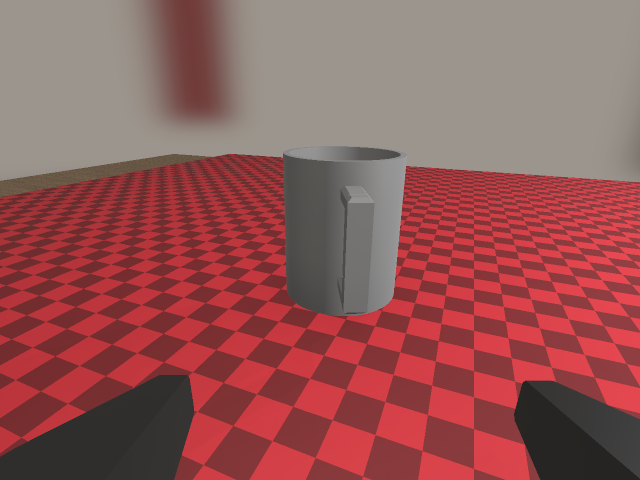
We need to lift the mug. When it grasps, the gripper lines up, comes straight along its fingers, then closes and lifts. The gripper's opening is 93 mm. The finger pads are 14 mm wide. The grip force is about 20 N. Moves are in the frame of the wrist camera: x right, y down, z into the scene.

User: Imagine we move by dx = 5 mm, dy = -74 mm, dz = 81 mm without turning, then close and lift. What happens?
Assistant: It's held firmly, and lifts cleanly.

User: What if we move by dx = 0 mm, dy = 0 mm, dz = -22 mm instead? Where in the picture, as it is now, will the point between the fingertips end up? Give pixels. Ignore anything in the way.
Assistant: [364, 438]

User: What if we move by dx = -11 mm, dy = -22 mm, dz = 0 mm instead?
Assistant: [316, 320]

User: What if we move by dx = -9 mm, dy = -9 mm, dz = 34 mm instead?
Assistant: [323, 332]

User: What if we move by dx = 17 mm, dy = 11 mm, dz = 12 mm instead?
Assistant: [403, 413]

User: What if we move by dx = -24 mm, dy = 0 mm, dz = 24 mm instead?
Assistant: [279, 365]
